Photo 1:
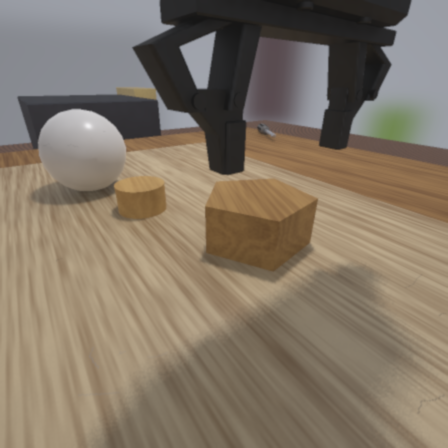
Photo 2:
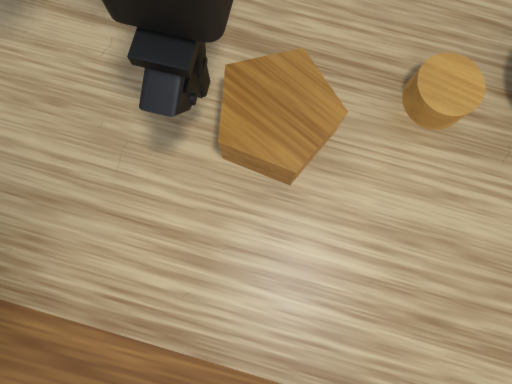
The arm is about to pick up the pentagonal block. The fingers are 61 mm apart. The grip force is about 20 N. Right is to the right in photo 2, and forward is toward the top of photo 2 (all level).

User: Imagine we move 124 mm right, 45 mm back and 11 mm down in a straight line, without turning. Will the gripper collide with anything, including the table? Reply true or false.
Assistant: false
